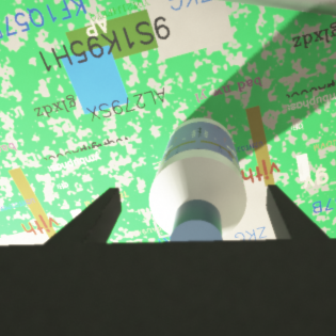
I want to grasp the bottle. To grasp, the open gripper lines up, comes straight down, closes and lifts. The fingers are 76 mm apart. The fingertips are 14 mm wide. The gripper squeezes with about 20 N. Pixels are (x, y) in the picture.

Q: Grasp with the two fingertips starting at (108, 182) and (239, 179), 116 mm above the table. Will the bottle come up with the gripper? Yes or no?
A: No
